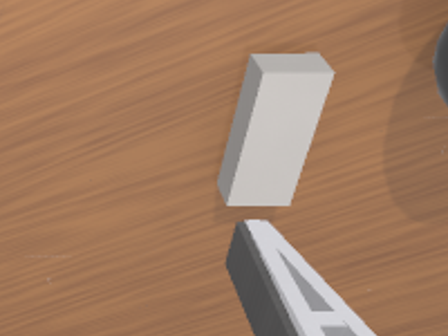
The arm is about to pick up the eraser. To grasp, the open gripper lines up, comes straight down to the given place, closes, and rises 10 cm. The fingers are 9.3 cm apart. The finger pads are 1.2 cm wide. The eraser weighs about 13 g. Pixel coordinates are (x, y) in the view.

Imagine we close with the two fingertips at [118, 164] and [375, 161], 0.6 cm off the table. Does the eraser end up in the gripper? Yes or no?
Yes
